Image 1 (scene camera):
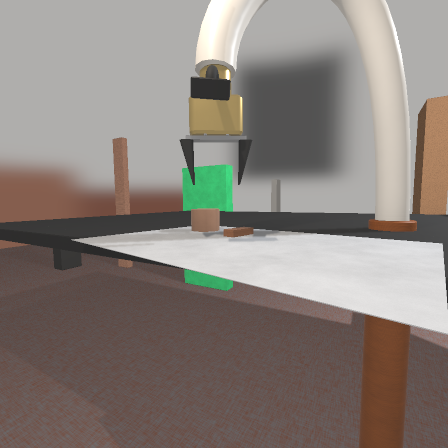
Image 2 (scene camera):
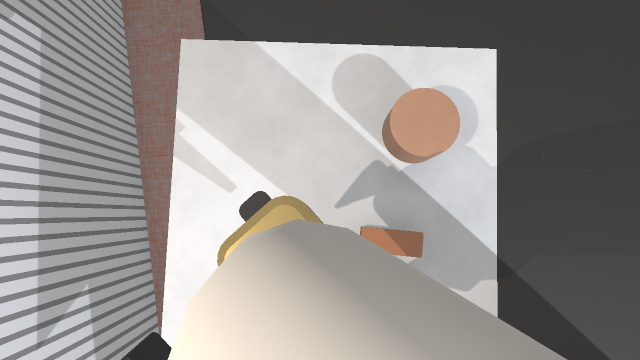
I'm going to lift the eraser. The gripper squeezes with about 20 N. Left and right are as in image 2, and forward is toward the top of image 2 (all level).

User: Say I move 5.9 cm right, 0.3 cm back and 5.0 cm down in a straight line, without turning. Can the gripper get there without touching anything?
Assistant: Yes
